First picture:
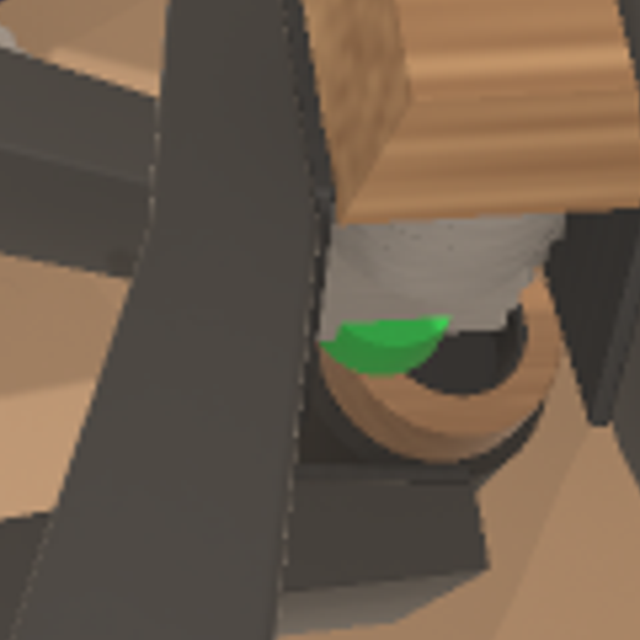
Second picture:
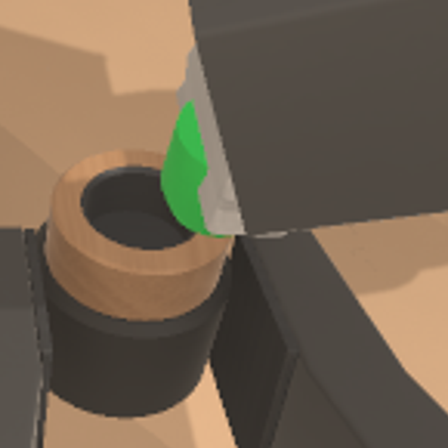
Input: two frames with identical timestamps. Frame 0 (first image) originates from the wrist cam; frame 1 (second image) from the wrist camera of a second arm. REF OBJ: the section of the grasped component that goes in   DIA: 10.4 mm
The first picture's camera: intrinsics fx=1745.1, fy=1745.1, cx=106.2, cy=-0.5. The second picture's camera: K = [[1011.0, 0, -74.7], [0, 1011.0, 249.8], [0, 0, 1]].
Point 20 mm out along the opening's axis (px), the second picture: (175, 47)
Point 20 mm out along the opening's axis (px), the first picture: (527, 220)
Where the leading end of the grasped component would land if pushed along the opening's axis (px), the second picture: (191, 274)

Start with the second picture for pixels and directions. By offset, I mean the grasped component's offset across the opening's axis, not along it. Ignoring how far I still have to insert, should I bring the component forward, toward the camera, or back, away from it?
I should bring it back.

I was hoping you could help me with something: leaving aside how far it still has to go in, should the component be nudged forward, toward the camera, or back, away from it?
back
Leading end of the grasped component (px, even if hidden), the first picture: (370, 320)
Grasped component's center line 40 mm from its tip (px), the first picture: (474, 81)
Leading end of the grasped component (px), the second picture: (211, 204)

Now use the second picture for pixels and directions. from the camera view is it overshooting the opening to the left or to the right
to the right

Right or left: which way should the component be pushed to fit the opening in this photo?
It should be pushed to the left.
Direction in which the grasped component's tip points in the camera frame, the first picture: [-0.02, 0.50, 0.87]
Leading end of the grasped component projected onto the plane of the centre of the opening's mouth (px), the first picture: (342, 363)

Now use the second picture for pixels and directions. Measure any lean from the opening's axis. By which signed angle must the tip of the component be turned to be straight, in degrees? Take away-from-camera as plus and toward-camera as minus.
-5°

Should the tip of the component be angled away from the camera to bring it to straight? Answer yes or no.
no
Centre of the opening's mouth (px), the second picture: (142, 206)
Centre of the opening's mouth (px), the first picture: (450, 320)
